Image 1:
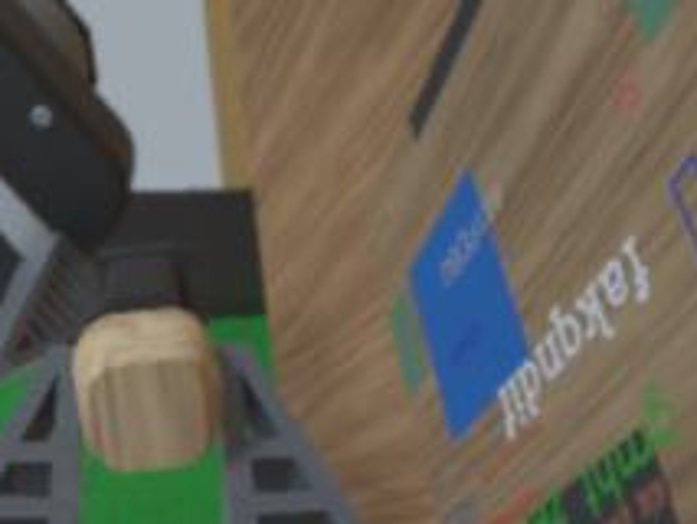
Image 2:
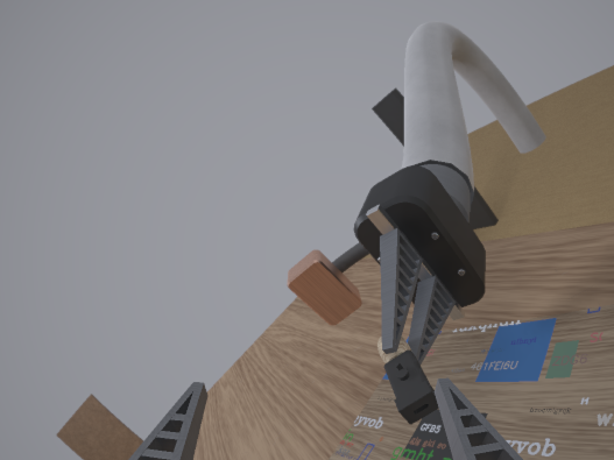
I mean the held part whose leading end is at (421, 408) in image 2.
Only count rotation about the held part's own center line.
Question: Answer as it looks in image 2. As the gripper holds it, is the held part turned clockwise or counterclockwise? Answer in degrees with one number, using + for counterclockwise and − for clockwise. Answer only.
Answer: -6
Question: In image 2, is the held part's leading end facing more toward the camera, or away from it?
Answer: Toward
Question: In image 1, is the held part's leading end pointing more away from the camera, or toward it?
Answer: Away
